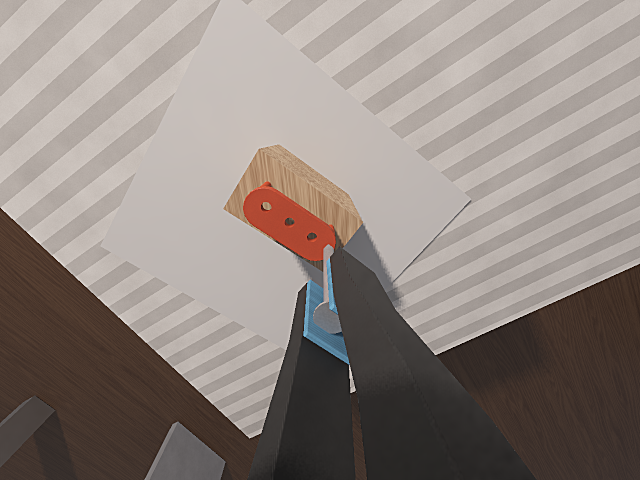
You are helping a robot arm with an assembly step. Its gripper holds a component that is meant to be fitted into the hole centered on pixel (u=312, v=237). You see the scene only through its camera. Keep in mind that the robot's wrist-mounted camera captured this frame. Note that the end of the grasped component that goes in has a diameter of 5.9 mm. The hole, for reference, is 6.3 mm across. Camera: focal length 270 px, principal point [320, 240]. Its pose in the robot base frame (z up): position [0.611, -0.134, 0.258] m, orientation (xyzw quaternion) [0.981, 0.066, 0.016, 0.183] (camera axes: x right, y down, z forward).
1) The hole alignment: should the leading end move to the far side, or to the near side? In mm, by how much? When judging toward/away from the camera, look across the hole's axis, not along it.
0 mm
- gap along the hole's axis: 12 mm
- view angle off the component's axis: 21.1 deg

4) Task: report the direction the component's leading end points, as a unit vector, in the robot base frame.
[0.02, -0.02, -1.00]
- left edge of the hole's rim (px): [307, 237]

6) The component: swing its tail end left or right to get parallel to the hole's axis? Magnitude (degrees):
right, 1.0 deg

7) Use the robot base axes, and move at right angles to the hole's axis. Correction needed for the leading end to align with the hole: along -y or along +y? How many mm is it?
-y, 1 mm

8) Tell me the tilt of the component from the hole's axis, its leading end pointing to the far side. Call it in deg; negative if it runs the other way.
1.0

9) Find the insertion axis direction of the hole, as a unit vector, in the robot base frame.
[0.00, 0.00, -1.00]

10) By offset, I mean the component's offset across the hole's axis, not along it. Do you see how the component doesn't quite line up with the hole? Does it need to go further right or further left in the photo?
It needs to go further left.

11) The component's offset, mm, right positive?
10 mm
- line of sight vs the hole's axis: 20.6 deg
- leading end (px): [328, 244]
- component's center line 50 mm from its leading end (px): [330, 289]
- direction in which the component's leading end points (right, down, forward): [0.01, -0.34, 0.94]
